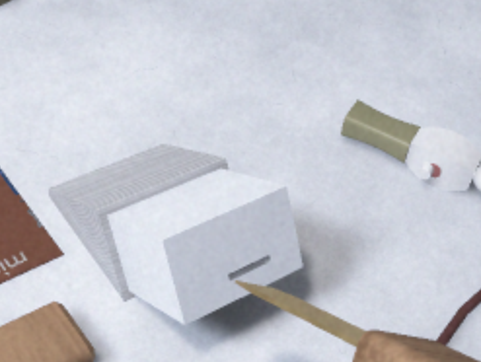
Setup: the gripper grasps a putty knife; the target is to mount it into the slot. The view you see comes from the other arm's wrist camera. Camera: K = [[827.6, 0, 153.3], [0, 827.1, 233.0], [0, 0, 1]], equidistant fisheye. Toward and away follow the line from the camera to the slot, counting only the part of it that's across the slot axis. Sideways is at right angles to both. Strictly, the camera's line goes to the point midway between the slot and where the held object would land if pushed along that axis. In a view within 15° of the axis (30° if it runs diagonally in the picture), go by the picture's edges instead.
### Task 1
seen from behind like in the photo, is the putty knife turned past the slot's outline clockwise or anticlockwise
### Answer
clockwise

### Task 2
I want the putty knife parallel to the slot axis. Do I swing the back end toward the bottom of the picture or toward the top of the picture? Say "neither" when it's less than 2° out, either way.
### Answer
neither

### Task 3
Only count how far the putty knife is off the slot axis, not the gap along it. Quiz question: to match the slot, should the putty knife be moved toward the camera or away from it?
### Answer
Away from it

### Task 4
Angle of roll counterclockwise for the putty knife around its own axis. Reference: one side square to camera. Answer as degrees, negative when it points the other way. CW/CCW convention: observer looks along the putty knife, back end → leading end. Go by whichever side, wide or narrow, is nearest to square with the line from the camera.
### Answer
12.0

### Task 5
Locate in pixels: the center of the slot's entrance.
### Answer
[249, 267]

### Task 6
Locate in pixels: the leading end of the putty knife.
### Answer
[254, 285]

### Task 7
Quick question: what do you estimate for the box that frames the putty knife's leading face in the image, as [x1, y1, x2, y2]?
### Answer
[234, 280, 273, 290]

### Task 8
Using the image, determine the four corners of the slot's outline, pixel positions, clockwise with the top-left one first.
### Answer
[228, 274], [269, 254], [271, 261], [229, 281]

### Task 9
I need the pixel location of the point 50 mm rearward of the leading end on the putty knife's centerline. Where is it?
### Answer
[387, 351]

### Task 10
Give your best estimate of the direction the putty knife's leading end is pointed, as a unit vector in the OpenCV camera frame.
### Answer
[-0.43, -0.21, 0.88]

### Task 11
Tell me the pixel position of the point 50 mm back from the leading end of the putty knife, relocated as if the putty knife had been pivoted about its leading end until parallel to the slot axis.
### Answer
[392, 348]

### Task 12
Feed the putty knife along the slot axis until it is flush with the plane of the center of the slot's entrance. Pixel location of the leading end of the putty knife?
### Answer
[205, 262]

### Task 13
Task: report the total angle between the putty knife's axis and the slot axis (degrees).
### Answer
1.4°
